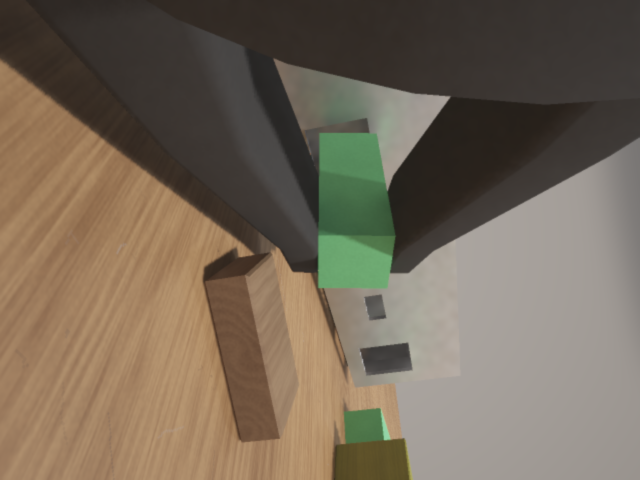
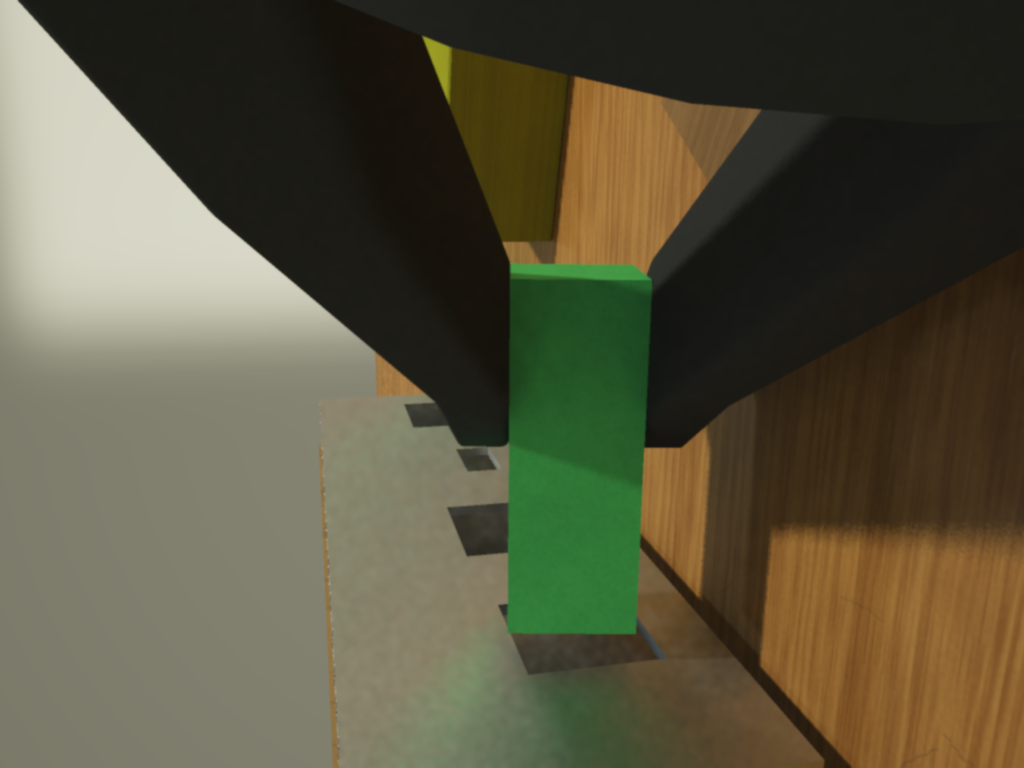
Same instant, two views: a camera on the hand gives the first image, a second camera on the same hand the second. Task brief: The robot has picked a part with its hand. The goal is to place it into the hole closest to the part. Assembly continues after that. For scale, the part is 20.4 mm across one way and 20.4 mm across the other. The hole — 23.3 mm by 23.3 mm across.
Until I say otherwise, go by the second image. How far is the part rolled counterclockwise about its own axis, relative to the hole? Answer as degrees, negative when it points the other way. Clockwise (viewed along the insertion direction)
-12.8
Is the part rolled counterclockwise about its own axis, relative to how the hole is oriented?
No
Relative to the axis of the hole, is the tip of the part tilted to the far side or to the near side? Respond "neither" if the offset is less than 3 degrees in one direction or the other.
neither
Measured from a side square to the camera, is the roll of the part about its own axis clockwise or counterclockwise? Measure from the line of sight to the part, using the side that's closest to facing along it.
Counterclockwise
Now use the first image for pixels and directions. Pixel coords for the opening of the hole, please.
x=341, y=151
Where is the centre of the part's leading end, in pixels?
x=346, y=157
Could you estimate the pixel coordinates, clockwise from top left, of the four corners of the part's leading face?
x=319, y=132, x=376, y=133, x=372, y=181, x=319, y=180
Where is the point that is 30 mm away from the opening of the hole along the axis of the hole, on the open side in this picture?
x=344, y=197
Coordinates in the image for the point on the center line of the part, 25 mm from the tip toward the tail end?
x=349, y=197
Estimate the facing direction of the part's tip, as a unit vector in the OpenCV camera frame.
[0.00, -0.66, 0.75]
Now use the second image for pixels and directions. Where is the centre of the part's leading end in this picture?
x=567, y=602
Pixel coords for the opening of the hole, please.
x=577, y=630
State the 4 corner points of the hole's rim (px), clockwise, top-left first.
x=497, y=604, x=619, y=592, x=667, y=658, x=528, y=674
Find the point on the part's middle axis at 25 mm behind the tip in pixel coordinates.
x=571, y=463
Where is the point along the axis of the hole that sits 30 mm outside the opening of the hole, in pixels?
x=582, y=464
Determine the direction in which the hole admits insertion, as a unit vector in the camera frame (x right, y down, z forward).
[-0.01, 0.97, 0.24]
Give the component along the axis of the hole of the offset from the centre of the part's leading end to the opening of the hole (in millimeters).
5.3 mm
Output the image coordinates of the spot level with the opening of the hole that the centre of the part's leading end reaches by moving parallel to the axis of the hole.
x=567, y=631
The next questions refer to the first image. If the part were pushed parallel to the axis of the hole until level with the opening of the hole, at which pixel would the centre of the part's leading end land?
x=346, y=150
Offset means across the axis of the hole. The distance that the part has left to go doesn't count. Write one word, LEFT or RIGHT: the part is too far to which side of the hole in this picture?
RIGHT
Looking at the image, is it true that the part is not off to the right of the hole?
No
